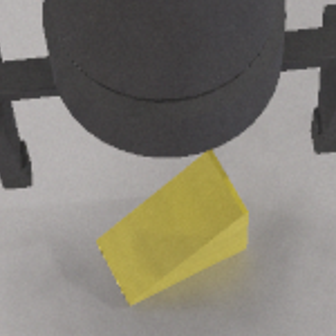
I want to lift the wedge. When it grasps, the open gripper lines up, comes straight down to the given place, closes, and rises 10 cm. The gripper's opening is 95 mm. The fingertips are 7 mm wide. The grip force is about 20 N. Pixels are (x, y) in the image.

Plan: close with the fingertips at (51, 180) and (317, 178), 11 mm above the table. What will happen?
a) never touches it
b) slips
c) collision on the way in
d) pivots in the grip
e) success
b
